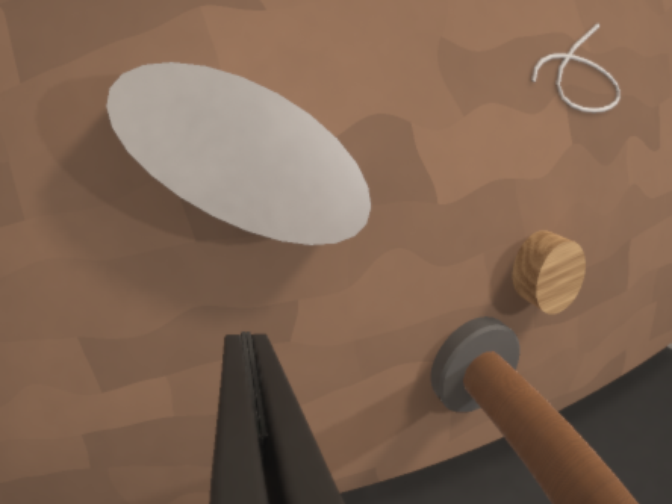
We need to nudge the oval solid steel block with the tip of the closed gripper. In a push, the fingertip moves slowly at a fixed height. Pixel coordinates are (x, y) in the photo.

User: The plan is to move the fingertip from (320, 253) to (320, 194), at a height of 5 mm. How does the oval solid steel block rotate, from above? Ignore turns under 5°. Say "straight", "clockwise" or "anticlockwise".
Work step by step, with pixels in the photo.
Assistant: In the photo, it goes mostly up.
The center of mass is at (241, 152).
The push's line passes right of the center of mass.
Pushing up, right of the center of mass, turns it counterclockwise.
Answer: anticlockwise
